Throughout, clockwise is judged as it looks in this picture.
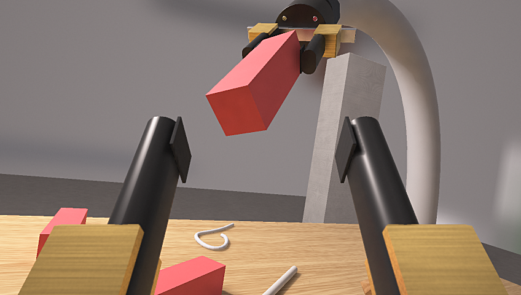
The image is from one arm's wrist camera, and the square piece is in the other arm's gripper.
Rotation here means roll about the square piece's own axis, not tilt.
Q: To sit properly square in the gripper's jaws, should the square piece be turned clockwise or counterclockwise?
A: Clockwise
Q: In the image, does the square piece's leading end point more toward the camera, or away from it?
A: Toward
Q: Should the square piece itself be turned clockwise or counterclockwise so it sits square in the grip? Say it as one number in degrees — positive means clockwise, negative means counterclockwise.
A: 18
